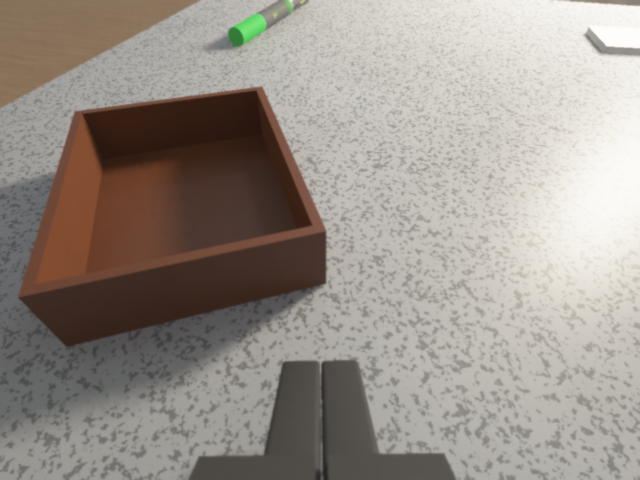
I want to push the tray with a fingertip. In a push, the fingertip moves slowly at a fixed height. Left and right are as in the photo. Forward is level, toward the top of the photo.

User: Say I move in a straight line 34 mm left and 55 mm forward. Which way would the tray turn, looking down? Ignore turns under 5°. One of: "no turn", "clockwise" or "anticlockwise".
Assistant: no turn
